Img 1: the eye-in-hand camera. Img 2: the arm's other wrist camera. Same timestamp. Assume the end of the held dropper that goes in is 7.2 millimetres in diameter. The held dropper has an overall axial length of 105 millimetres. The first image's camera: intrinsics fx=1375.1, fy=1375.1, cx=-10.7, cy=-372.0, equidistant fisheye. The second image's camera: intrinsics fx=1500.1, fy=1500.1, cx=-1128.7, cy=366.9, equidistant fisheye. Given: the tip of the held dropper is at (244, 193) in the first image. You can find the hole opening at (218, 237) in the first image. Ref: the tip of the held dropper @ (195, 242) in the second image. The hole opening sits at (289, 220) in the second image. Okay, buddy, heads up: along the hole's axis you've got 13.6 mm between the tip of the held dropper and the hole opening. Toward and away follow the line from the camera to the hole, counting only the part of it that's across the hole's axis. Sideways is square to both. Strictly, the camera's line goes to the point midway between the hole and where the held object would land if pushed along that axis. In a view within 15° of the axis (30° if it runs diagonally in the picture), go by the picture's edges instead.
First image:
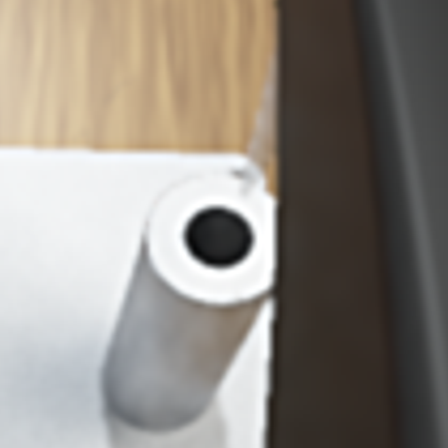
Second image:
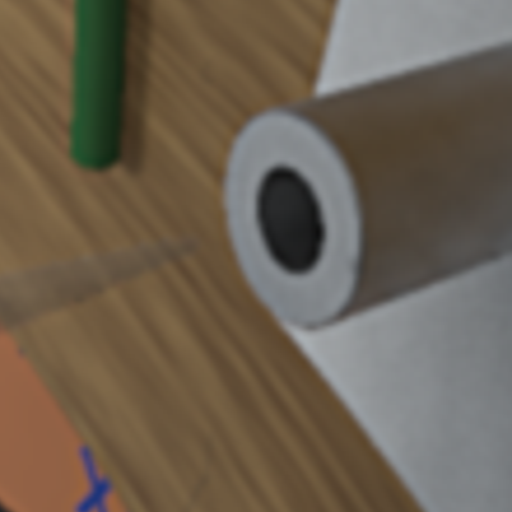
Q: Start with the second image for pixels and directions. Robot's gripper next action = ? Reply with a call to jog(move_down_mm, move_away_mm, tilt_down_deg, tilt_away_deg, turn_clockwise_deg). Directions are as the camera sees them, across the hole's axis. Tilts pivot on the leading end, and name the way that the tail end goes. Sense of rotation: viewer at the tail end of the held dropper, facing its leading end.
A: jog(0.7, 0.8, 0, 0, 0)
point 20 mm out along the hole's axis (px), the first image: (245, 170)
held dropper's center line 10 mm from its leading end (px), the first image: (259, 157)
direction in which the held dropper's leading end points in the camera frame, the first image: [-0.03, 0.76, 0.65]
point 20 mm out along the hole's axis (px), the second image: (142, 267)
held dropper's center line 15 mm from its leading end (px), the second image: (74, 280)
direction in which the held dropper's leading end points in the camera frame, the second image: [0.95, -0.24, -0.19]
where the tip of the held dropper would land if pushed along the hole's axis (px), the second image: (292, 211)
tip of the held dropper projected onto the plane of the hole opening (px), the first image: (226, 237)
